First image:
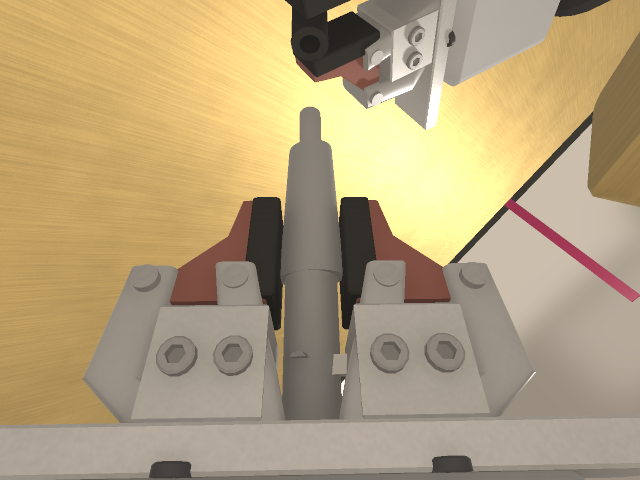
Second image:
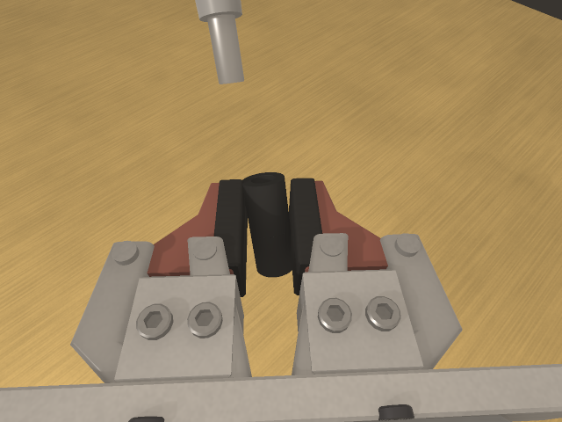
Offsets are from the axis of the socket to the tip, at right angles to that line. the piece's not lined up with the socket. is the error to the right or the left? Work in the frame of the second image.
to the left
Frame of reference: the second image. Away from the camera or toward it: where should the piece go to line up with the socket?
Toward it
